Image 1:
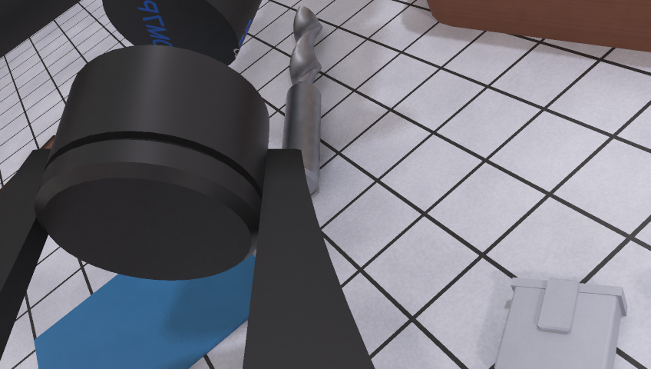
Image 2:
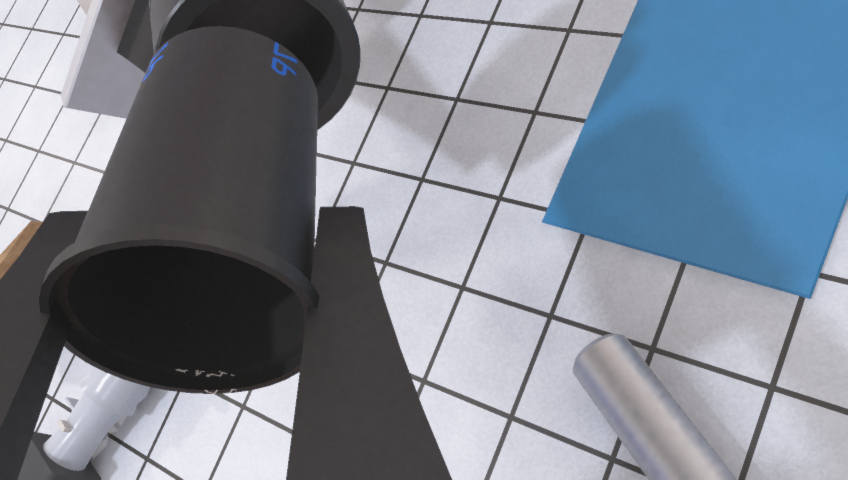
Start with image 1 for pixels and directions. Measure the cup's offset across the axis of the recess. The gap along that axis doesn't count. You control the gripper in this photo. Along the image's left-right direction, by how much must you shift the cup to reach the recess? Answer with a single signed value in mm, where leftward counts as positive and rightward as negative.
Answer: -3.2 mm
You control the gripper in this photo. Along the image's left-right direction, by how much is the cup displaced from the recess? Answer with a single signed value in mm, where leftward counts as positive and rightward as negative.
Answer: +3.2 mm
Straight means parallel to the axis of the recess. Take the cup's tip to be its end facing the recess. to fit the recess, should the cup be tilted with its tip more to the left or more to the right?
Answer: right
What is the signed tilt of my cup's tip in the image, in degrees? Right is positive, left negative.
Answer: -10°
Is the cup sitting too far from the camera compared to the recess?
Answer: No
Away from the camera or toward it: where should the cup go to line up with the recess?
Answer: Away from it
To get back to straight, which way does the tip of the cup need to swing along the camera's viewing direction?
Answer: Toward the camera
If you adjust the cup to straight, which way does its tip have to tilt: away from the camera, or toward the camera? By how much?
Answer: Toward the camera, 14 degrees
